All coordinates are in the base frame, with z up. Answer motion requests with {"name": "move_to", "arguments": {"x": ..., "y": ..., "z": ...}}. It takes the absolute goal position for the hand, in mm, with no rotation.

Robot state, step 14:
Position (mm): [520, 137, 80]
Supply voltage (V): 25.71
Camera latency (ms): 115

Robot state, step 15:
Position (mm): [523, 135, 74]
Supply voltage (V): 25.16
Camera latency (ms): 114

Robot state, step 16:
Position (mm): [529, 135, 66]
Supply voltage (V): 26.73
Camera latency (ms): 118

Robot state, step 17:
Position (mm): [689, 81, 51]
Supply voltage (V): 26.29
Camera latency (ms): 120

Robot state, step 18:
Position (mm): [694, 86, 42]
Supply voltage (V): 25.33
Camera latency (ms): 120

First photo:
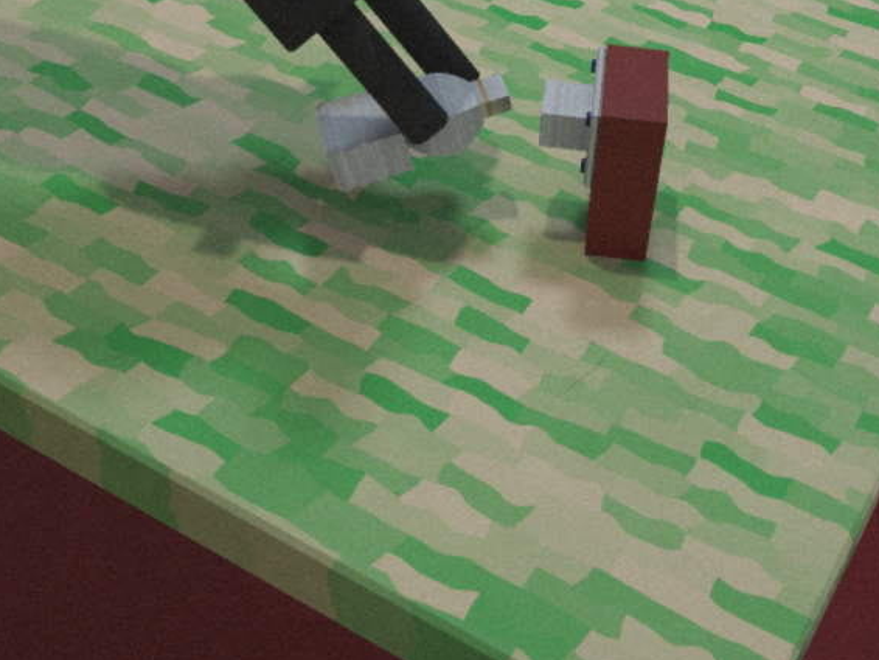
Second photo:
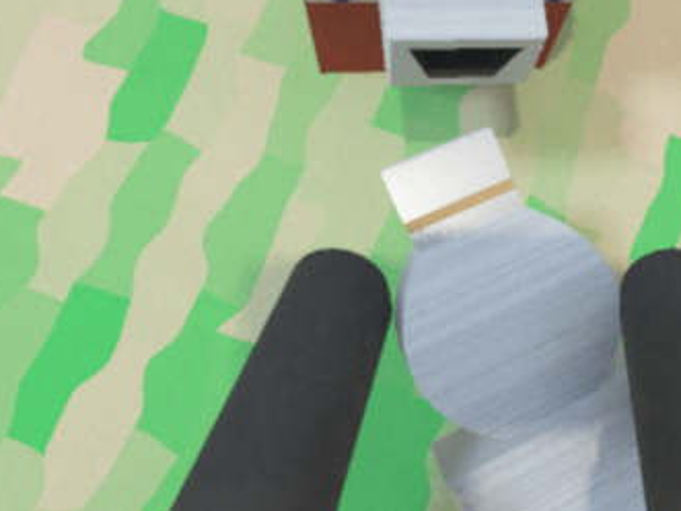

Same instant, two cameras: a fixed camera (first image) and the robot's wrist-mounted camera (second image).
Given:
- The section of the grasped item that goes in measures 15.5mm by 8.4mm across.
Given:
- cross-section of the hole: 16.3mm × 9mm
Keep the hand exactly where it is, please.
{"name": "move_to", "arguments": {"x": 694, "y": 86, "z": 42}}

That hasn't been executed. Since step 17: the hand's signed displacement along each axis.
[5, 5, -9]
